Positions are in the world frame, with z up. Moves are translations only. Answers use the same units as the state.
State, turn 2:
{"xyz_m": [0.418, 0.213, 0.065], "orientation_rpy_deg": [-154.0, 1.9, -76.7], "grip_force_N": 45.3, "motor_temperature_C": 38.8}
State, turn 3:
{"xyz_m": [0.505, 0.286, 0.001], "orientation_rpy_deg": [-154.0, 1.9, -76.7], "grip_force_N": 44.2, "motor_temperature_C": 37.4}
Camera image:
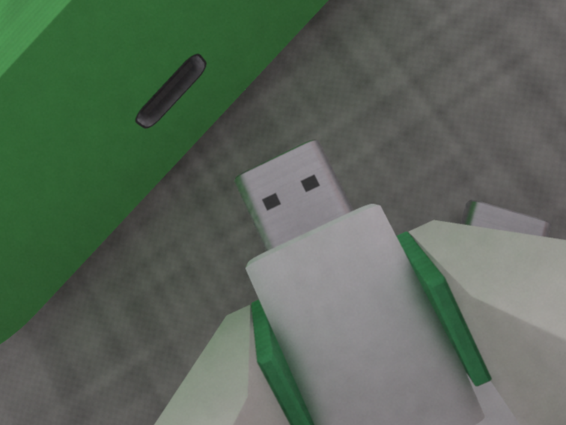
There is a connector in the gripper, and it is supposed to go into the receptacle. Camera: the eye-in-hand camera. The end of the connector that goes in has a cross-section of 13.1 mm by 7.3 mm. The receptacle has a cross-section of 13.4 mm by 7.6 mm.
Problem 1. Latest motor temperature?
37.4 C

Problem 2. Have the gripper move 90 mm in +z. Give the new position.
[0.505, 0.286, 0.091]

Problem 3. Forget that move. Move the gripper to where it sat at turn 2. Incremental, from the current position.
[-0.087, -0.073, 0.064]
